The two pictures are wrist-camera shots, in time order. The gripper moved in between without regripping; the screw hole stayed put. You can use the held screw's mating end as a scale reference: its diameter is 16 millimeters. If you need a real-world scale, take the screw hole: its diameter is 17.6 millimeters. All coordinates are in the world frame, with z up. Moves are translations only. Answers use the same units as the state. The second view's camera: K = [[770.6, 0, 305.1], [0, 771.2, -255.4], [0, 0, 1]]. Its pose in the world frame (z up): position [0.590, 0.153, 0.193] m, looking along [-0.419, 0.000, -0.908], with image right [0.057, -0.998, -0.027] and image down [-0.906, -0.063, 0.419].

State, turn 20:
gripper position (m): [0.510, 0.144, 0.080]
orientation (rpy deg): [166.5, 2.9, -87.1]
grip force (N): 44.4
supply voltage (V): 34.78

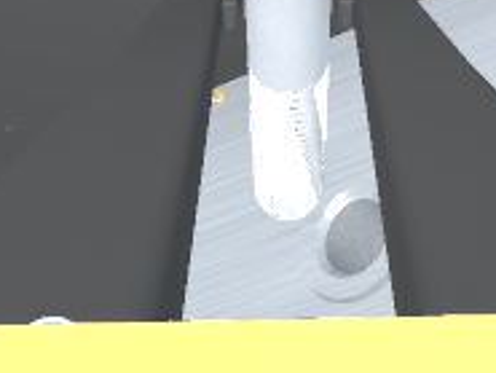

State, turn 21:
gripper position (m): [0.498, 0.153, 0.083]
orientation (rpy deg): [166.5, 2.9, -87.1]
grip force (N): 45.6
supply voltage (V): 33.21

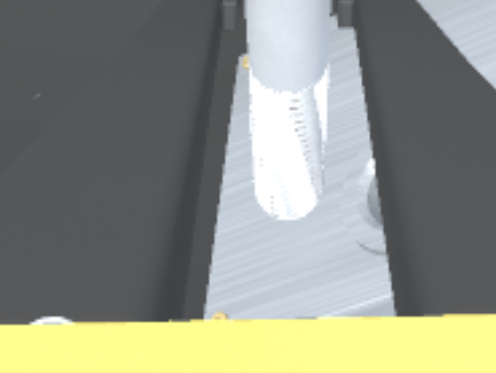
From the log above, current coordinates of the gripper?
[0.498, 0.153, 0.083]
